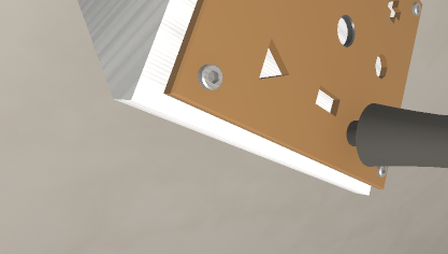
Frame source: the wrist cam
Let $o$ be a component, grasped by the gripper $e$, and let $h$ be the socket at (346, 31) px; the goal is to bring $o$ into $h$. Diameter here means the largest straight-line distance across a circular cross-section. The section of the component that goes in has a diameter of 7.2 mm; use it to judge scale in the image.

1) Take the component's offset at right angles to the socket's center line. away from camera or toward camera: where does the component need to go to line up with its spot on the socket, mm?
toward camera, 4 mm
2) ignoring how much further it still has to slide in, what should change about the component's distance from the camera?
make it closer
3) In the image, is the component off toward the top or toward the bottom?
Bottom
